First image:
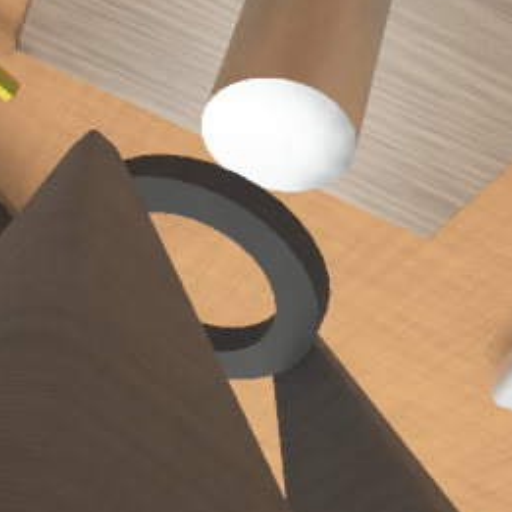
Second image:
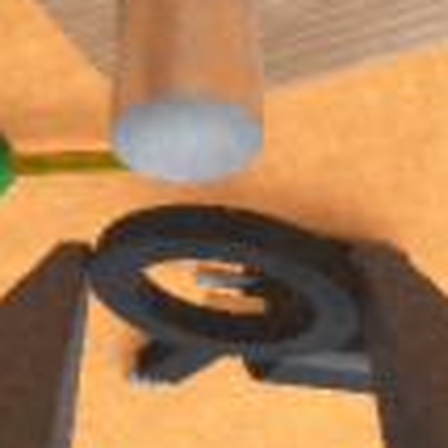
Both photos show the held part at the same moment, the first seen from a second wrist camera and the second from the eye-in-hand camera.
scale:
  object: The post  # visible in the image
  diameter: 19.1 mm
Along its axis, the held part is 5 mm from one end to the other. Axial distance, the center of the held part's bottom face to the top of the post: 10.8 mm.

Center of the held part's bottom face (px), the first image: (199, 261)
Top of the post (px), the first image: (277, 138)
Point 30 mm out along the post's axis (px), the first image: (217, 335)
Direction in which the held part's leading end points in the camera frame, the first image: [0.45, -0.68, 0.58]
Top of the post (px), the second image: (186, 140)
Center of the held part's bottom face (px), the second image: (228, 272)
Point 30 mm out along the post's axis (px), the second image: (185, 368)
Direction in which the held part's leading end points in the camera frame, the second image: [0.18, -0.83, 0.52]
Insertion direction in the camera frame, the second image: [0.00, -0.83, 0.55]
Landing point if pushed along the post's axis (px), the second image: (227, 201)
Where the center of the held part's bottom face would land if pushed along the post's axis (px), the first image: (219, 200)
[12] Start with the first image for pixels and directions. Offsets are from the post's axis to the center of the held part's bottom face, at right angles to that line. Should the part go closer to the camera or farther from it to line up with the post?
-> Closer
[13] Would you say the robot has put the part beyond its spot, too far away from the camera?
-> Yes
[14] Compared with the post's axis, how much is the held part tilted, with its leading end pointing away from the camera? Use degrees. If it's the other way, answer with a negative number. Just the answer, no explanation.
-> 5
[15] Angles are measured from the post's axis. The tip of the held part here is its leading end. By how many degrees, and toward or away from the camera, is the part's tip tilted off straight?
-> 5 degrees, away from the camera.
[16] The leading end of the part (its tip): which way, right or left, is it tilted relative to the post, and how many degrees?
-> Right, 9°
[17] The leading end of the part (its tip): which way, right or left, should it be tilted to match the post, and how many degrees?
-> Left, 9°
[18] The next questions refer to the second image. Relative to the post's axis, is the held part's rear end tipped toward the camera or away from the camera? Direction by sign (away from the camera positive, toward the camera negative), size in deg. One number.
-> 1
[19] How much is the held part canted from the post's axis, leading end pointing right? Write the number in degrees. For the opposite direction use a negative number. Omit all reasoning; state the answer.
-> 10
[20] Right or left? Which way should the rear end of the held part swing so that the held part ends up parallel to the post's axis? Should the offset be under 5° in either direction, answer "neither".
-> Right
